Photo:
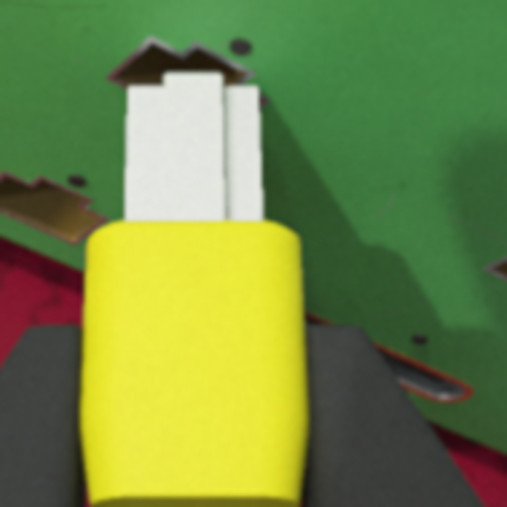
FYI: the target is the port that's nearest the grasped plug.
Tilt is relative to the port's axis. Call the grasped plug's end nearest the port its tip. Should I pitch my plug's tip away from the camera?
Yes.
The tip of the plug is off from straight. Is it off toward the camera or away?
toward
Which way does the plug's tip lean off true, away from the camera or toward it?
Toward
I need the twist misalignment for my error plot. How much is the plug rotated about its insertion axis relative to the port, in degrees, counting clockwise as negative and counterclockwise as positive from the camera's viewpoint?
32°
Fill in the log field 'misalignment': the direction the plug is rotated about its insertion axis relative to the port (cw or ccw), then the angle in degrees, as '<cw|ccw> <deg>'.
ccw 32
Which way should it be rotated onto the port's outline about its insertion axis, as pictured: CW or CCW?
CW
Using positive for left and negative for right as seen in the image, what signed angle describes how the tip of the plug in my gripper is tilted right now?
9°
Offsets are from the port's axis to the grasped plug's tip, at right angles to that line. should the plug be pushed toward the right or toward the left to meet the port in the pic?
toward the left
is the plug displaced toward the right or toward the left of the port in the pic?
toward the right
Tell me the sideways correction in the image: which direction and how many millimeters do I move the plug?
Left, 1 mm
